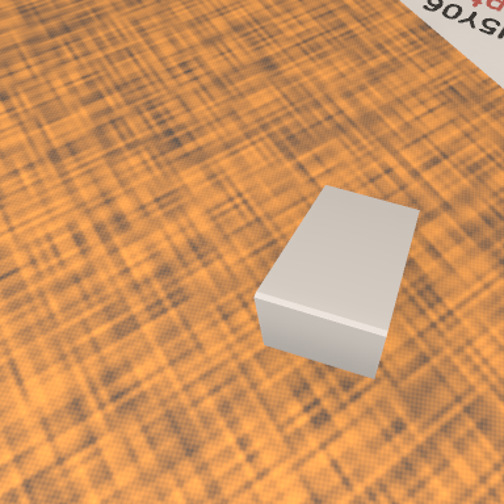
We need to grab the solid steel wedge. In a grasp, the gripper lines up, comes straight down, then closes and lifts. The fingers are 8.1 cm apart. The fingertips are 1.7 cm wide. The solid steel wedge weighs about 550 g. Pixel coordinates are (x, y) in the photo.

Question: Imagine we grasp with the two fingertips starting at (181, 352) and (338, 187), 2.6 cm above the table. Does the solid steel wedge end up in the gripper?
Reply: No
